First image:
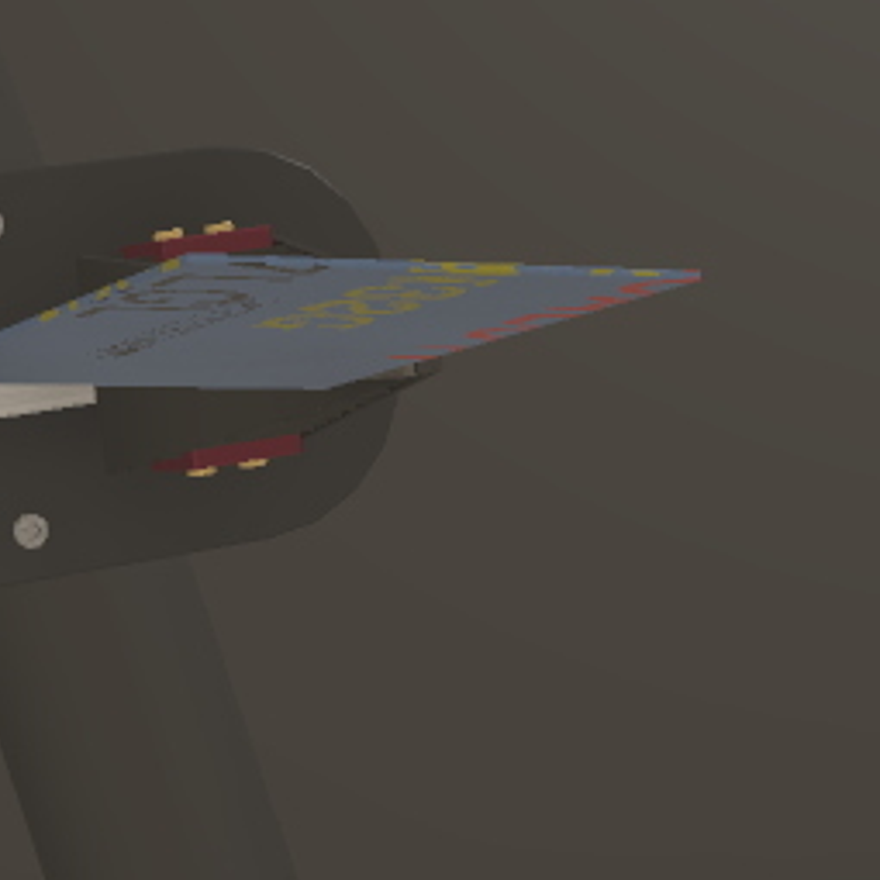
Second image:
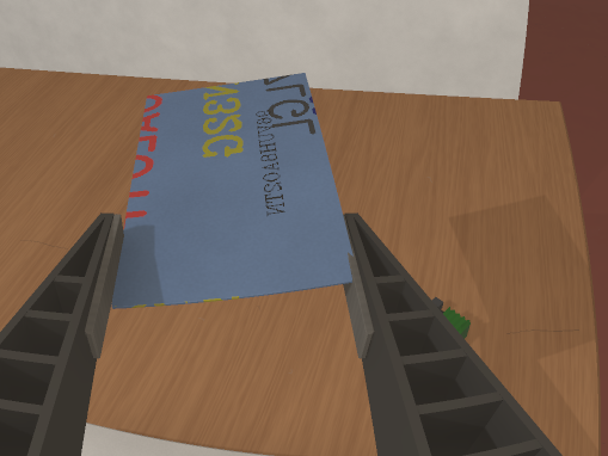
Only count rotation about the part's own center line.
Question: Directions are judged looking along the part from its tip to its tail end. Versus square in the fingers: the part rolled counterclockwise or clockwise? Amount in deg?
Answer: 9° clockwise
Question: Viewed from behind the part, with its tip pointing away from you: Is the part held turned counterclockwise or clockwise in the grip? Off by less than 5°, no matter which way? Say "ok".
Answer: counterclockwise
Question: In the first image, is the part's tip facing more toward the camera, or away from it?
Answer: toward
